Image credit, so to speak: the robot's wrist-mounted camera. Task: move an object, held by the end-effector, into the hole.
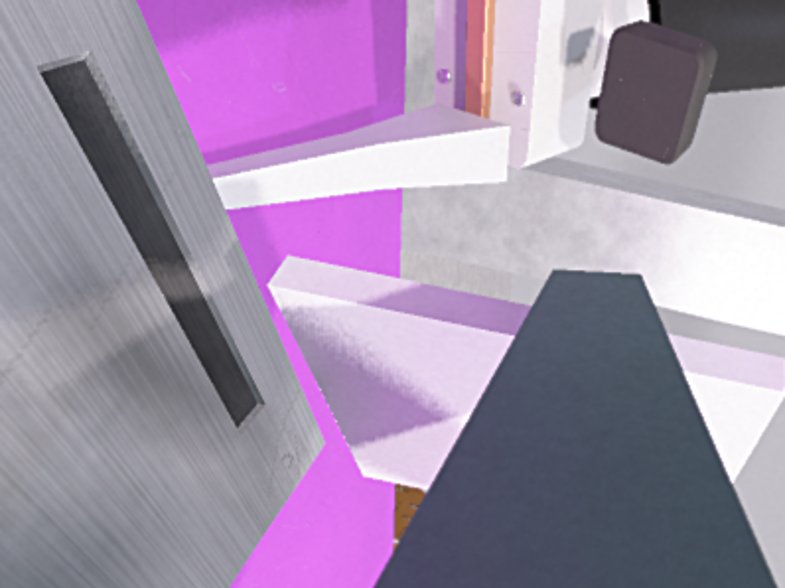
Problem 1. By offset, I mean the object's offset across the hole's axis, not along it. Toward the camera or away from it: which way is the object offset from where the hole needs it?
Away
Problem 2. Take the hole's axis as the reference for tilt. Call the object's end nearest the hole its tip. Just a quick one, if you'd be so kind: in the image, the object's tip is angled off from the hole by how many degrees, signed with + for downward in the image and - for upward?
-7°
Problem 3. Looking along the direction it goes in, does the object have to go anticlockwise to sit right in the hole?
No
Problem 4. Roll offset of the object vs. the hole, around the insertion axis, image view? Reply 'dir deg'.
ccw 14
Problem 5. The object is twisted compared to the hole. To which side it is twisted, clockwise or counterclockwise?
Counterclockwise
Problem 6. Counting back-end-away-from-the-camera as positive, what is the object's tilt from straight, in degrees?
3 degrees
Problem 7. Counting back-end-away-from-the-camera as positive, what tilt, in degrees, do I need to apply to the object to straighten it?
-3 degrees
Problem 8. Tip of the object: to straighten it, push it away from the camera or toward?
Away
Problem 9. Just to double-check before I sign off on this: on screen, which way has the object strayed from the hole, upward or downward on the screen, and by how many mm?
Downward, 10.5 mm
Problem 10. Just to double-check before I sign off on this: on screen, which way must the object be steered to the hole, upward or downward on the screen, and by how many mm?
Upward, 10.5 mm
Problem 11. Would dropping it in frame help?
No
